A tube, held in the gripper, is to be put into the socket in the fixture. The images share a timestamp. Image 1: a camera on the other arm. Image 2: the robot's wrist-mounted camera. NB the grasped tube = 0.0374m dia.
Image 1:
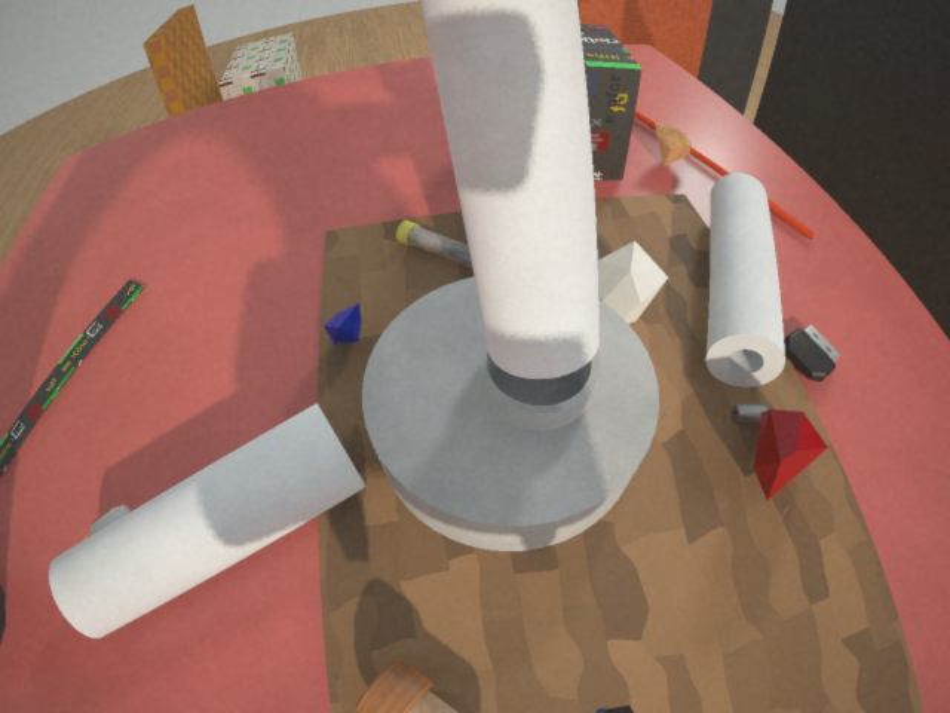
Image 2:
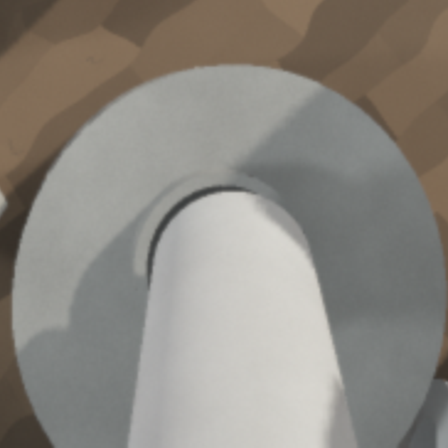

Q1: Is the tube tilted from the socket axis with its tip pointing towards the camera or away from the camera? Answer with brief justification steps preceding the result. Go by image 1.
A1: Tip at (543, 340)
50 mm back along its center line: (527, 202)
If it were straight, that would be at (557, 223)
The difference has a component of 22.9 px away from the camera
At about 2.21 px/mm, that's 22.9 / 2.21 = 10.4 mm
Its tail end leans asin(10.4 / 50) = 12° that way, so its tip points towards the camera
Answer: towards
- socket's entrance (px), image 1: (539, 360)
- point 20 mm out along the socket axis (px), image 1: (543, 324)
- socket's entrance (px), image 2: (222, 265)
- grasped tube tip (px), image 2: (233, 270)
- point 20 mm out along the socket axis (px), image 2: (235, 281)
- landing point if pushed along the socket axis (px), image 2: (225, 261)
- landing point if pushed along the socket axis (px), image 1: (540, 362)
